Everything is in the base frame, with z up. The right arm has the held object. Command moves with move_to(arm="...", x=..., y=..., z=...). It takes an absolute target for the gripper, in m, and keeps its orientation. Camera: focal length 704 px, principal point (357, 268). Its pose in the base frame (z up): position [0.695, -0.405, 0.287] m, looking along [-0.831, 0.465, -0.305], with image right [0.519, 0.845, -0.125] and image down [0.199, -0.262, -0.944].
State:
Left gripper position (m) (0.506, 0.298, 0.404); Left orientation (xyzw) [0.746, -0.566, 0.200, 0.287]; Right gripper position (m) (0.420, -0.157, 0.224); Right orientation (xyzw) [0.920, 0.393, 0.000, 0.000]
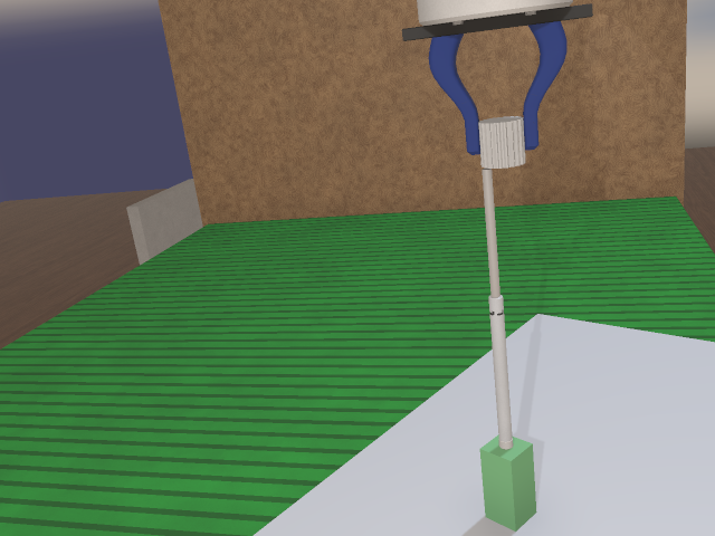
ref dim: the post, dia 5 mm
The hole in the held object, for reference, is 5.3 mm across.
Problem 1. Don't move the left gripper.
move_to(arm="left", x=0.506, y=0.298, z=0.404)
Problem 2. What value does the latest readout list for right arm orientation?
[0.920, 0.393, 0.000, 0.000]
